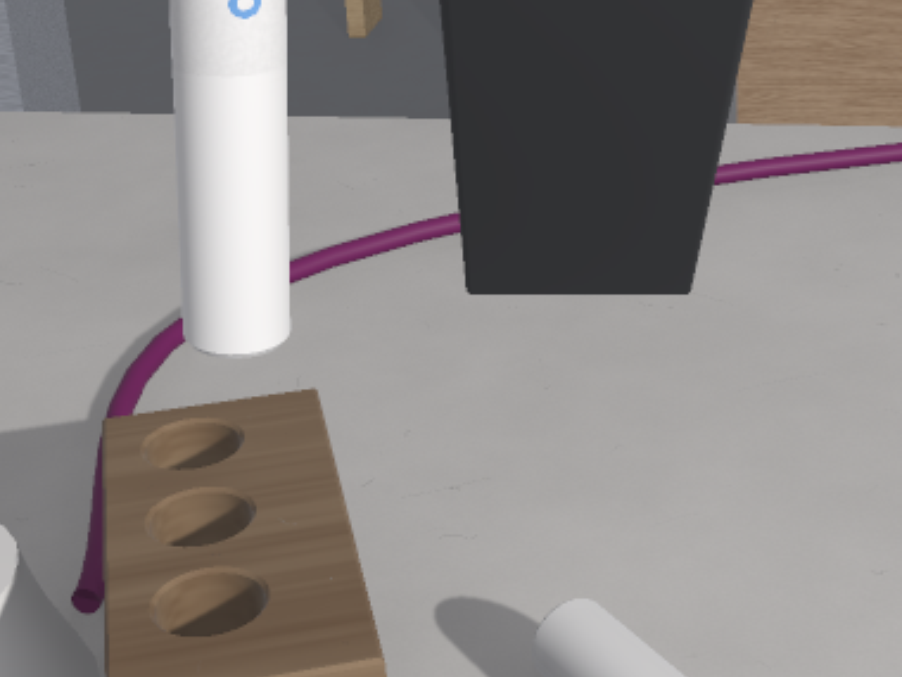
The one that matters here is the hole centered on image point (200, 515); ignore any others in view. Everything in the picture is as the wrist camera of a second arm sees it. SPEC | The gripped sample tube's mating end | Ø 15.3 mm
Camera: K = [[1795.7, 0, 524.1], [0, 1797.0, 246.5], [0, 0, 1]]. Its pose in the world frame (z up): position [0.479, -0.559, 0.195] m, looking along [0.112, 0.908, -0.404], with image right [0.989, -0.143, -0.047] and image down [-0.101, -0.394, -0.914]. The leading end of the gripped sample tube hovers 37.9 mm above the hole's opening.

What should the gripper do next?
Swing the gripped sample tube's tail end 5.0° left, pivoting on its bottom. Move the gripped sample tube 9 mm left and 15 mm away from the camera. Then slide it straight in.
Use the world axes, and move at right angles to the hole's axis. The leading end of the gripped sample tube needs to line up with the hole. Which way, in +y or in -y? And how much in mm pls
+y, 15 mm
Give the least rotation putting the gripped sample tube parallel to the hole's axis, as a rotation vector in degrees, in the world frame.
[0, -5, 0]
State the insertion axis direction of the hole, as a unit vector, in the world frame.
[0.00, 0.00, -1.00]
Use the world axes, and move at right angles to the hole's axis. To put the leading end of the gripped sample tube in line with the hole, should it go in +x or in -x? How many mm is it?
-x, 10 mm
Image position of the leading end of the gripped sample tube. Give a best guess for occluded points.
(237, 336)
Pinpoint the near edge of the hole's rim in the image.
(203, 543)
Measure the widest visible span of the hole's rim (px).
104 px
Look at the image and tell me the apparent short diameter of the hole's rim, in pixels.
53 px
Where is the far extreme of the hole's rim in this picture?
(197, 489)
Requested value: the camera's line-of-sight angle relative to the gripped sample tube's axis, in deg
63.6°
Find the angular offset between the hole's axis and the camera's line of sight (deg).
58.8°
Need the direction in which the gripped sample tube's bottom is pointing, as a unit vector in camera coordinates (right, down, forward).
[-0.04, 0.92, 0.40]
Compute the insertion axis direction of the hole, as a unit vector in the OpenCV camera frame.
[0.05, 0.91, 0.40]
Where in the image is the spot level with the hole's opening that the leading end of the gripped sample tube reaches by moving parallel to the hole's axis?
(264, 559)
